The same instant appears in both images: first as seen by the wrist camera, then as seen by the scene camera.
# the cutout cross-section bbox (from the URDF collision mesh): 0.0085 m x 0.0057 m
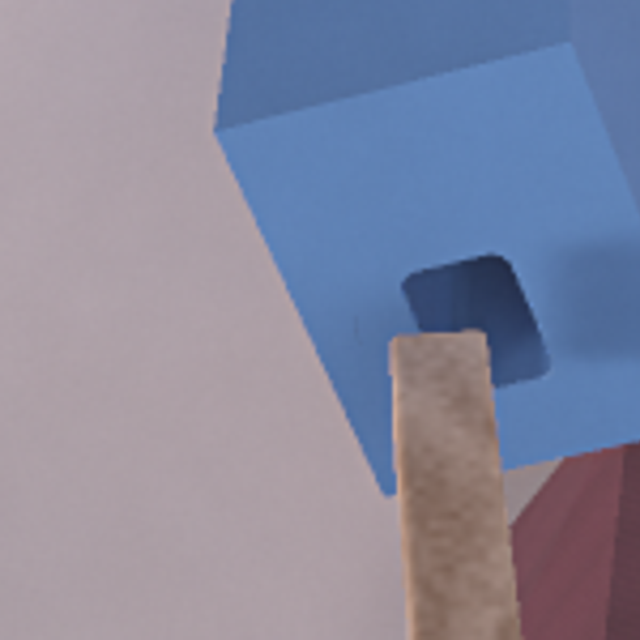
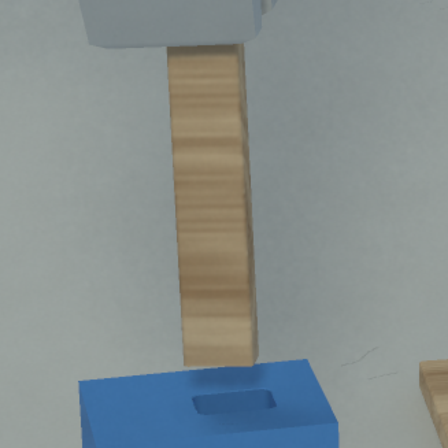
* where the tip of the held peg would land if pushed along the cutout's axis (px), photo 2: x=223, y=407
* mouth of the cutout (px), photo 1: x=478, y=326
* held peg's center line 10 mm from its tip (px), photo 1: x=454, y=549
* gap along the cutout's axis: 5 mm
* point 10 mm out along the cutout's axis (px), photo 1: x=476, y=477
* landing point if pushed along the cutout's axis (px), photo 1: x=441, y=313
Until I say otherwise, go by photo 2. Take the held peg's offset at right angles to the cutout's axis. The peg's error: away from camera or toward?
Toward the camera.
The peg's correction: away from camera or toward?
Away from the camera.
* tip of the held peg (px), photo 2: x=221, y=360
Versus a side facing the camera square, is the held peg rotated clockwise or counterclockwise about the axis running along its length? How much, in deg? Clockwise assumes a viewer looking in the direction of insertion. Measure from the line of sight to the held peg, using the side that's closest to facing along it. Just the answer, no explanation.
11° clockwise
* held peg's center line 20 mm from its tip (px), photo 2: x=212, y=175
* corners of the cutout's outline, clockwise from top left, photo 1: x=397, y=277, x=505, y=251, x=558, y=375, x=452, y=399
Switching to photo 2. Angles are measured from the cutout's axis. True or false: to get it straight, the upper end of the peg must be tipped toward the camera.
True
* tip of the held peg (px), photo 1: x=439, y=392
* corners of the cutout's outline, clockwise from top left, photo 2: x=191, y=395, x=269, y=387, x=278, y=407, x=198, y=415
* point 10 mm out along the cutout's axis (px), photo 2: x=230, y=313
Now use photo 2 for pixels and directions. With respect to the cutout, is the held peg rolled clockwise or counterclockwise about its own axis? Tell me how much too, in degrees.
18° clockwise
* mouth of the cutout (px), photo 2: x=234, y=401
